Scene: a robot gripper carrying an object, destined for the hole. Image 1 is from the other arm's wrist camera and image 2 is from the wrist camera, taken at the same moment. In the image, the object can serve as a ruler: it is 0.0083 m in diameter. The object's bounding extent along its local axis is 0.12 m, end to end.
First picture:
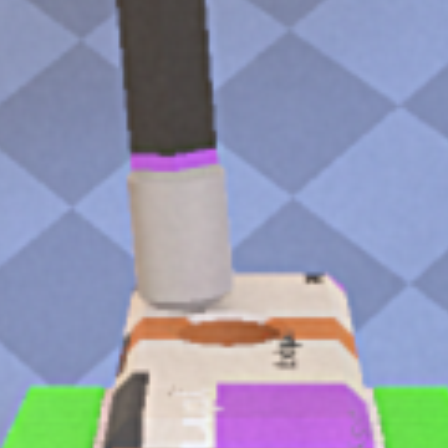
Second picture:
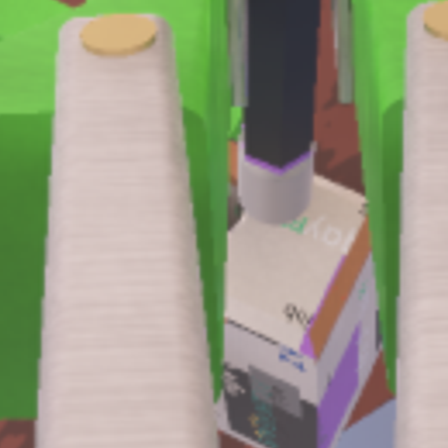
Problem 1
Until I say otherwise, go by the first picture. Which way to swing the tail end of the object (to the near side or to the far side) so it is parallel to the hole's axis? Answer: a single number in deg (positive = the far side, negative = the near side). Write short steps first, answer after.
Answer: If it were straight, the object would be seen about 74° from end-on
It's seen about 75° from end-on
Its tail end leans 75 - 74 = 1° to the far side, so its leading end points to the near side
Final answer: -1
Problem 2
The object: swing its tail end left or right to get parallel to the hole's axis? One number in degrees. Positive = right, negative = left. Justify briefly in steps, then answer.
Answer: Leading end at (186, 300)
20 mm back along its center line: (166, 65)
If it were straight, that would be at (183, 65)
The difference has a component of 17.0 px left
At about 12.17 px/mm, that's 17.0 / 12.17 = 1.4 mm
Its tail end leans asin(1.4 / 20) = 4° that way, so its leading end points right
Final answer: 4
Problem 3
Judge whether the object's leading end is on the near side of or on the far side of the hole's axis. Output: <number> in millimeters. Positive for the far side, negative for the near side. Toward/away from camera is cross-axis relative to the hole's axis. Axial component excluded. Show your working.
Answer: The first picture: leading end at (186, 300), hole at (228, 328)
The second picture: leading end at (275, 195), hole at (206, 200)
Let g be the gap along the axis, d the offset away from the first picture's camera, and s the offset to the right in the first picture
s ≈ -3.5 mm
In the first picture it looks 2.4 mm out along the axis: 0.96 g + 0.29 d = 2.4
In the second picture it looks 7.7 mm across the axis (right is positive): 0.82 d - 0.57 s = 7.7
Solving: g = 0.4 mm, d = 7.0 mm
Final answer: 7.0
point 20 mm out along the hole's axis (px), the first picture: (227, 84)
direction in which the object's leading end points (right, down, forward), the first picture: [0.07, 0.94, 0.34]
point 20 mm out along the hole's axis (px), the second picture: (194, 115)
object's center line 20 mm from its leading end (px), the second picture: (277, 101)
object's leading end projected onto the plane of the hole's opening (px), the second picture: (275, 197)
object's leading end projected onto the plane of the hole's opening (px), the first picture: (186, 304)
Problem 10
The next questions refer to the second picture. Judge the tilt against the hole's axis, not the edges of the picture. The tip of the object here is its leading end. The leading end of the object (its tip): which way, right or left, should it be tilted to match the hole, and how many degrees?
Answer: Right, 3°
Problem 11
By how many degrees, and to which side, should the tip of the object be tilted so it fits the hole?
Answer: 3° to the right
